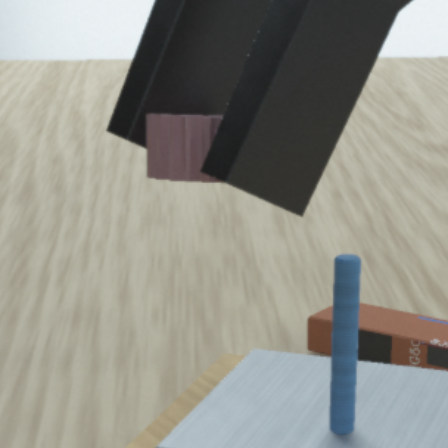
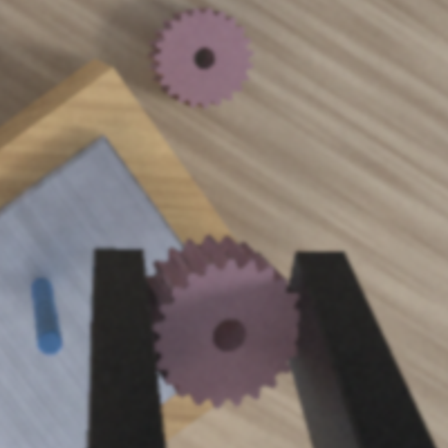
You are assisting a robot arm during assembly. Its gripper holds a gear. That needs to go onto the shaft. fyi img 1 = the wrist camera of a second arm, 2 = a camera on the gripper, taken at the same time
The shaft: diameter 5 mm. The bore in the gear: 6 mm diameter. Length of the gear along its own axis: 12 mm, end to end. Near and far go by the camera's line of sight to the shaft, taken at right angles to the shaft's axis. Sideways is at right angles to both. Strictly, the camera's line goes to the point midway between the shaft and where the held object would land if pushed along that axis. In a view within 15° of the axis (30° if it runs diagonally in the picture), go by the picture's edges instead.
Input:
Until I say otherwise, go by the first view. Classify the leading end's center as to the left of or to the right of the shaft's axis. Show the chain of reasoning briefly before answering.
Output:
Leading end at (215, 178), shaft at (347, 256)
Gap along the axis ≈ 11.0 mm
Pushed straight on, it lands at (216, 234)
Its miss has a component of 131.3 px to the left
Scale that way ≈ 5.25 px/mm
Offset = 131.3 / 5.25 = 25.0 mm
Answer: left

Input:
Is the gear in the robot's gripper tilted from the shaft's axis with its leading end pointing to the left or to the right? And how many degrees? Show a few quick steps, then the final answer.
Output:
Leading end at (215, 178)
10 mm back along its center line: (217, 125)
If it were straight, that would be at (215, 125)
The difference has a component of 1.4 px to the right
At about 5.25 px/mm, that's 1.4 / 5.25 = 0.3 mm
Its tail end leans asin(0.3 / 10) = 2° that way, so its leading end points to the left
Answer: 2 degrees left

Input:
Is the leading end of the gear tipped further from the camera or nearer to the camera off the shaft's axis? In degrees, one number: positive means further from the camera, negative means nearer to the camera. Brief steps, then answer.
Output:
If it were straight, the gear would be seen about 78° from end-on
It's seen about 87° from end-on
Its tail end leans 87 - 78 = 9° further from the camera, so its leading end points nearer to the camera
Answer: -9

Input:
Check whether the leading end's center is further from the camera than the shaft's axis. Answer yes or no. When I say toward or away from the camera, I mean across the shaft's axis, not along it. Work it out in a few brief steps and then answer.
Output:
The first view: leading end at (215, 178), shaft at (347, 256)
The second view: leading end at (206, 305), shaft at (50, 343)
Let g be the gap along the axis, d the offset away from the first view's camera, and s the offset to the right in the first view
s ≈ -25.0 mm
In the first view it looks 14.4 mm out along the axis: 0.96 g + 0.27 d + 0.02 s = 14.4
In the second view it looks 28.7 mm across the axis (right is positive): 0.7 d - 0.71 s = 28.7
Solving: g = 11.1 mm, d = 15.6 mm
Answer: yes

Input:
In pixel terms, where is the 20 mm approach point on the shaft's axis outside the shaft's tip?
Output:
(351, 147)

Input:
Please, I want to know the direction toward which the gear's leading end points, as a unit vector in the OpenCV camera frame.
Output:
[-0.03, 0.96, 0.27]

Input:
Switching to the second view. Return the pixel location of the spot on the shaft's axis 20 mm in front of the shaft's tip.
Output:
(56, 387)

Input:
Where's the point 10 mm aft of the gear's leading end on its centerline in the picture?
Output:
(226, 330)

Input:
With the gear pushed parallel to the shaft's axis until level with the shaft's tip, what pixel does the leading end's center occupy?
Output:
(193, 286)
